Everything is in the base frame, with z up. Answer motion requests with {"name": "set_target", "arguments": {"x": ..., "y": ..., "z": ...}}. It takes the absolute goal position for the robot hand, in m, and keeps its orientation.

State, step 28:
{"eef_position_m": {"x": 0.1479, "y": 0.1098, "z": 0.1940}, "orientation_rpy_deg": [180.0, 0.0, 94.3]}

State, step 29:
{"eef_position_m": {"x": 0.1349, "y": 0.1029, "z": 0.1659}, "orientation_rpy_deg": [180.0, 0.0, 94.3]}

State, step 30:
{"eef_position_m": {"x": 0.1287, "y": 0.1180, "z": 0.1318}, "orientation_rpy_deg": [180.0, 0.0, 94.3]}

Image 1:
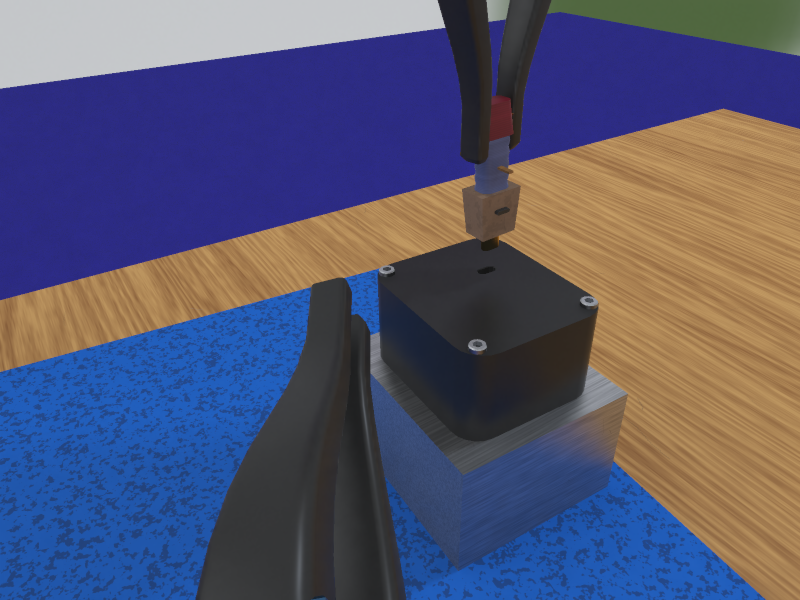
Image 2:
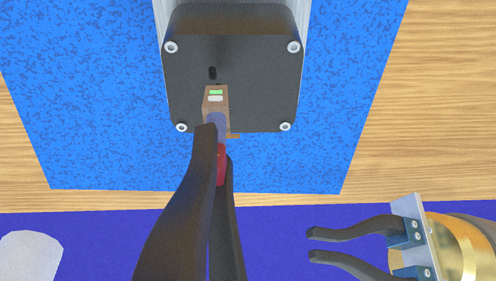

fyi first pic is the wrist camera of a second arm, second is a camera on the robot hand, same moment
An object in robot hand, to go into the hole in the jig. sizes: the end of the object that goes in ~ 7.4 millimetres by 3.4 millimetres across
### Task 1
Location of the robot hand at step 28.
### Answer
{"x": 0.1479, "y": 0.1098, "z": 0.1940}

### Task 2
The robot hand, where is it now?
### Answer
{"x": 0.1287, "y": 0.1180, "z": 0.1318}

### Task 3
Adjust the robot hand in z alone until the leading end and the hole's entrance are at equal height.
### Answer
{"name": "set_target", "arguments": {"x": 0.1287, "y": 0.1180, "z": 0.1205}}
